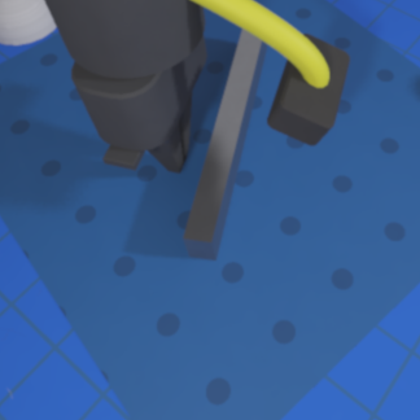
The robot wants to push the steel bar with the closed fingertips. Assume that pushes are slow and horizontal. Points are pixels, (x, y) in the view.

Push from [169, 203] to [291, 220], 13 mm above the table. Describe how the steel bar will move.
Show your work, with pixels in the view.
In the view, it goes mostly right.
The center of mass is at [231, 128].
The push's line passes below the center of mass.
Pushing right, below the center of mass, turns it counterclockwise.
Answer: It slides, and turns counterclockwise by about 35° (seen from above).
